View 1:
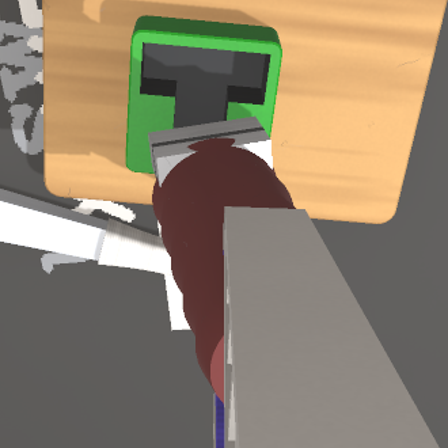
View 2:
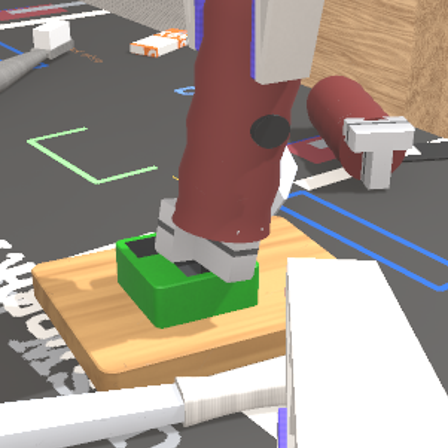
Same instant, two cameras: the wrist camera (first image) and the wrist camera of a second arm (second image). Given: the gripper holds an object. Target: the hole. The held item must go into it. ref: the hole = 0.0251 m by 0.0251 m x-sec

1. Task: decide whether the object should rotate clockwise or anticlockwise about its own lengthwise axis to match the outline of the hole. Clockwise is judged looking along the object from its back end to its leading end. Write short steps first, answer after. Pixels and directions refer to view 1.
Across its leading end, its midline runs from [156, 180] to [254, 164]
Matched to the hole, that would run from [155, 171] to [253, 172]
So it's rolled about 10° anticlockwise
Answer: Clockwise
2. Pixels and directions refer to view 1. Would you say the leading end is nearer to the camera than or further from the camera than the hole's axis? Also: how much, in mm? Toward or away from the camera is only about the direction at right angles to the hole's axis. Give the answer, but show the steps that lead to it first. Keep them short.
View 1: leading end at [205, 172], hole at [200, 110]
View 2: leading end at [213, 264], hole at [186, 252]
Let g be the gap along the axis, d the offset away from view 1's camera, and s the offset to the right in view 1
s ≈ 1.0 mm
In view 1 it looks 12.5 mm out along the axis: 0.33 g + 0.94 d - 0.01 s = 12.5
In view 2 it looks -3.0 mm out along the axis: 0.89 g - 0.39 d + 0.22 s = -3.0
Solving: g = 1.9 mm, d = 12.6 mm
Answer: 12.6 mm further
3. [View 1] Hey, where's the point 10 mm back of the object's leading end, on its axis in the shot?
[214, 192]
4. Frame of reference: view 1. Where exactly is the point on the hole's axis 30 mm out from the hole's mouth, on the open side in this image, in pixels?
[200, 169]
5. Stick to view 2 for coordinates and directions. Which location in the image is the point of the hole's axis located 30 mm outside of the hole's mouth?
[183, 142]
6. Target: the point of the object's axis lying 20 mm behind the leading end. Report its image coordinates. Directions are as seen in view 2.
[227, 188]
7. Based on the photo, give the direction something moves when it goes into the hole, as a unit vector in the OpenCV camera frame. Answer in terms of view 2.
[-0.02, 0.84, 0.55]
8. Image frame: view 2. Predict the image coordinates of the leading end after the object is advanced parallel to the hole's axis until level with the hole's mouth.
[214, 270]
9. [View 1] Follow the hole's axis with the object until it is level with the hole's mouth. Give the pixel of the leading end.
[205, 168]
